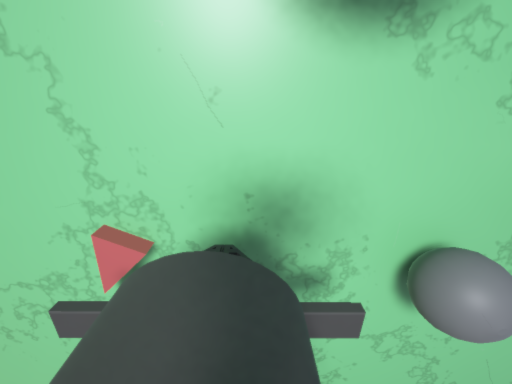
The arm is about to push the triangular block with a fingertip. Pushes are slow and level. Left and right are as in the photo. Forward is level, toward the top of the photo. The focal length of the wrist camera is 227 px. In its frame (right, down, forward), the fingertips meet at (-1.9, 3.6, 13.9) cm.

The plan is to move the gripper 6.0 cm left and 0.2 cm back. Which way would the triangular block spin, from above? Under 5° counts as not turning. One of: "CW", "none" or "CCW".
CCW
